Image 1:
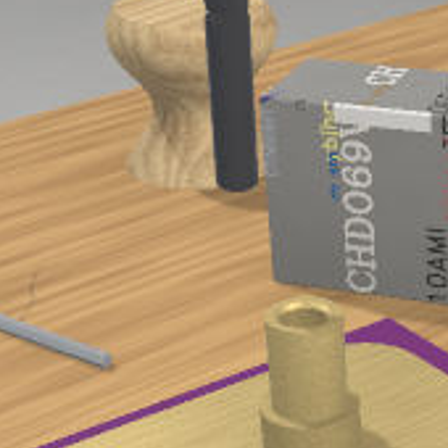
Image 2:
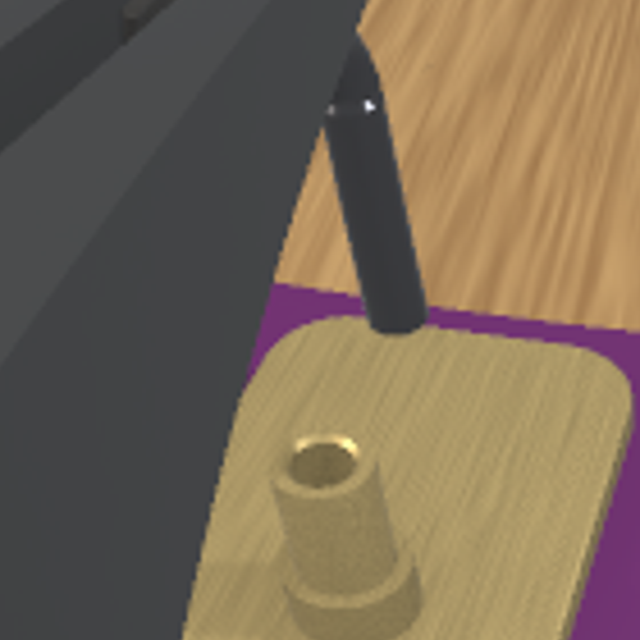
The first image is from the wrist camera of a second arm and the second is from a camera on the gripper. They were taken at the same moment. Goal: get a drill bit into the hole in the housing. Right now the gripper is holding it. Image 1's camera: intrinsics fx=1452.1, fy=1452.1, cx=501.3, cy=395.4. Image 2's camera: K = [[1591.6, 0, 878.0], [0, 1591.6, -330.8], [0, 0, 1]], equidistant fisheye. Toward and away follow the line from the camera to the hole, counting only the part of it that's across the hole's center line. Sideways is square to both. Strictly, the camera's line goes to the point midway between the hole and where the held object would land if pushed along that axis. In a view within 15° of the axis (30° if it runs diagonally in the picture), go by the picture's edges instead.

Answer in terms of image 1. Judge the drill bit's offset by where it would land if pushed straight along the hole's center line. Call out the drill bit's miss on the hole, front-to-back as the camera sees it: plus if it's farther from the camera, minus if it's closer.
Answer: +7.6 mm

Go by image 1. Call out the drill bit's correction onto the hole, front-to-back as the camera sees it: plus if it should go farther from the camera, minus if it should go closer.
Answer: -7.6 mm

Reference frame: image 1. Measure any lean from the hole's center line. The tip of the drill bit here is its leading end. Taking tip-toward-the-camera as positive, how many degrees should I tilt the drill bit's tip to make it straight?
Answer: 3.8 degrees

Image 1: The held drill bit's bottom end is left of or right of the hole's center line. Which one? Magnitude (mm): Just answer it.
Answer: left, 8.9 mm
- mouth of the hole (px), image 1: x=303, y=314
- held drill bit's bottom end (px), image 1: x=237, y=185
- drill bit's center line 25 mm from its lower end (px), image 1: x=227, y=32
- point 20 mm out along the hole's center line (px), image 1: x=296, y=199
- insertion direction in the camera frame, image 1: [-0.01, 0.86, 0.51]
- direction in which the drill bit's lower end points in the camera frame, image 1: [-0.05, 0.82, 0.56]
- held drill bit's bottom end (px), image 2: x=399, y=321
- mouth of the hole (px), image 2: x=321, y=460
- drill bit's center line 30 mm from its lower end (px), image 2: x=346, y=77
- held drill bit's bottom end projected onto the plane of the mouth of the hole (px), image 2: x=422, y=455
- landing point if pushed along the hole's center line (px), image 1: x=247, y=296

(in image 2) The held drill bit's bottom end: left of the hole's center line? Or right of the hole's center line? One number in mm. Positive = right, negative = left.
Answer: 11.6

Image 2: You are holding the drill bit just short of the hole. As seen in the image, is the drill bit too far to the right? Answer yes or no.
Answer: Yes
